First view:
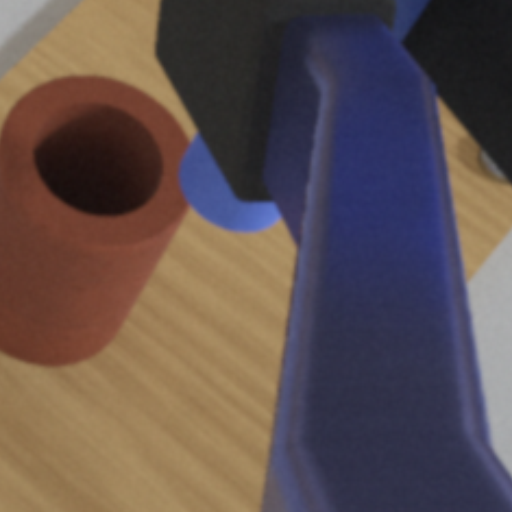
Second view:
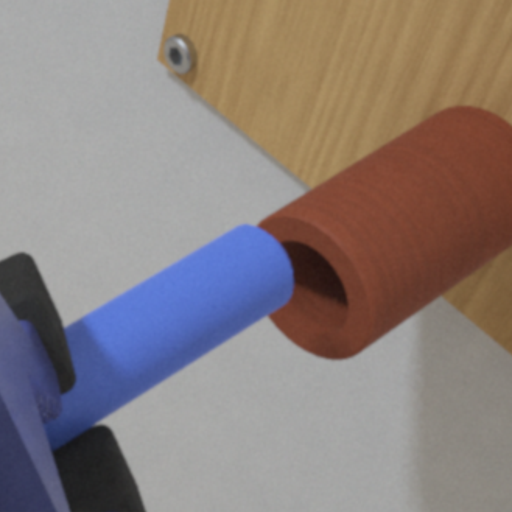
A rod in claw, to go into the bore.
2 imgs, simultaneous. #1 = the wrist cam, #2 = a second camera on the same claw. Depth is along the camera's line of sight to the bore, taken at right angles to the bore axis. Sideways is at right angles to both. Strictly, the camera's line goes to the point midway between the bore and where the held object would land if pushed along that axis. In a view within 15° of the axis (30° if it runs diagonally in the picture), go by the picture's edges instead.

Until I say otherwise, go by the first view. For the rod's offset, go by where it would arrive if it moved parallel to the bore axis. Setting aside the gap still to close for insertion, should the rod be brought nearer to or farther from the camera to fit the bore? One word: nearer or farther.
farther
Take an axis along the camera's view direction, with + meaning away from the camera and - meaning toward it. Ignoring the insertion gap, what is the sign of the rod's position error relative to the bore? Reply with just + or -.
-
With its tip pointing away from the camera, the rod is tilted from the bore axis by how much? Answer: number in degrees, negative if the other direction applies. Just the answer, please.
-1
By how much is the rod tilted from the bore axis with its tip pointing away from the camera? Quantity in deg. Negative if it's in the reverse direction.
-1
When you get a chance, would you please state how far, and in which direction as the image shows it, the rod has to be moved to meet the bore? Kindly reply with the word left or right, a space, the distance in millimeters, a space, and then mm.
left 12.7 mm
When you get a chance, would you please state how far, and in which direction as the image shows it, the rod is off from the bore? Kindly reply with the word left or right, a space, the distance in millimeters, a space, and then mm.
right 12.7 mm
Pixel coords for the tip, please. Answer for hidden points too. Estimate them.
[231, 188]
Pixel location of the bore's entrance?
[97, 158]
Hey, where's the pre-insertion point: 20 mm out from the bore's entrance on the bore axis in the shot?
[139, 64]
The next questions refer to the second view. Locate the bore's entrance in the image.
[306, 289]
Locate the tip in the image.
[265, 262]
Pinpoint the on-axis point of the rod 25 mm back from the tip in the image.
[99, 363]
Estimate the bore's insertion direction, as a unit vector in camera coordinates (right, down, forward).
[0.78, -0.49, 0.39]
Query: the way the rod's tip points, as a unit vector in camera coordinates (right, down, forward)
[0.79, -0.48, 0.38]
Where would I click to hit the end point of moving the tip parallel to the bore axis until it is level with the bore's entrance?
[334, 218]
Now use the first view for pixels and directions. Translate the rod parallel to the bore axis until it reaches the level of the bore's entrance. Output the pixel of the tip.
[200, 238]
